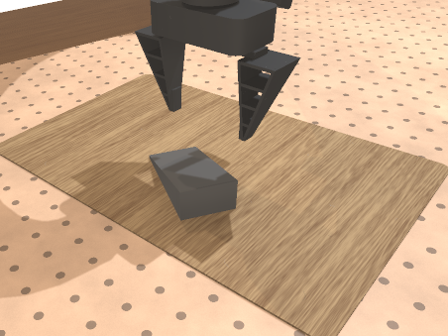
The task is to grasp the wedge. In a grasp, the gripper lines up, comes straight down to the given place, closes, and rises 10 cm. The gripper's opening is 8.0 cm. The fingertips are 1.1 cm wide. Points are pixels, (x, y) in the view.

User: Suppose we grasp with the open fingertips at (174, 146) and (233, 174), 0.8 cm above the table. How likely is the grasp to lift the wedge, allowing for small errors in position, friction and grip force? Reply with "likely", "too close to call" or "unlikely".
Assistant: unlikely
